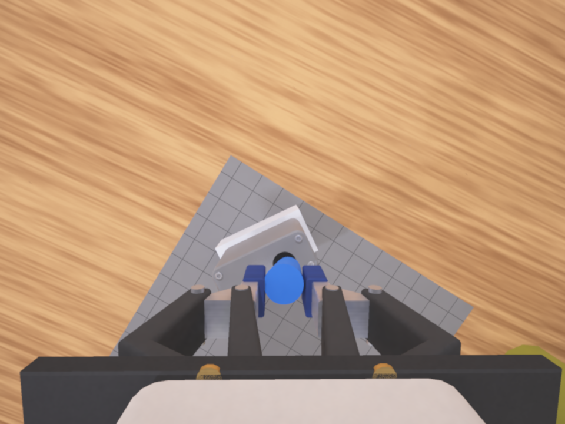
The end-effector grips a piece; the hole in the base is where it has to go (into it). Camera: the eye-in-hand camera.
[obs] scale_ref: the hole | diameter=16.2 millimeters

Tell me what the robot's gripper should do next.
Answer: Swing the piece's back end 2° right and 13° away from the camera, pivoting on its tip. Shift the piece 1.5 mm left and 1.1 mm away from the camera. Then slide it straight in.
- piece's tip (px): (287, 269)
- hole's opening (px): (284, 263)
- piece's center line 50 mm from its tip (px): (285, 278)
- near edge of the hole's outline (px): (283, 251)
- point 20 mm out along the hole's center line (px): (285, 272)
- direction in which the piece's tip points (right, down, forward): [0.04, 0.11, 0.99]
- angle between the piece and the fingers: 13°
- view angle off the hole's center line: 16°
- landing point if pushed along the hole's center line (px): (286, 261)
